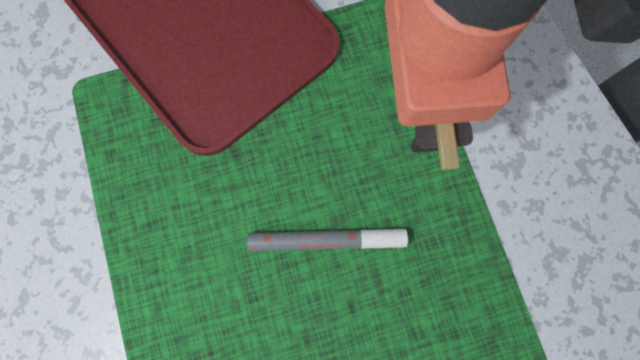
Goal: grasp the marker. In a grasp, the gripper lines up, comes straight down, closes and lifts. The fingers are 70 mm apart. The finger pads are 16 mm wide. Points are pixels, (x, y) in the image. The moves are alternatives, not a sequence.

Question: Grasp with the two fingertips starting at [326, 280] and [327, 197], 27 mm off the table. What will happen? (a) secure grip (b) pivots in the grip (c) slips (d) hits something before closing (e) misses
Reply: e

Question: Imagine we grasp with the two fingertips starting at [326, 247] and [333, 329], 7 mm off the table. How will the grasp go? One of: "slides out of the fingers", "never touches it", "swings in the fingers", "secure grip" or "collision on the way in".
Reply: collision on the way in

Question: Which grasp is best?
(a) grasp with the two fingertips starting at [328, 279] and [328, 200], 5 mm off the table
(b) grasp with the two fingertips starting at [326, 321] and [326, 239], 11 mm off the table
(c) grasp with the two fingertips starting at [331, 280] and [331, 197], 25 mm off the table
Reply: (a)
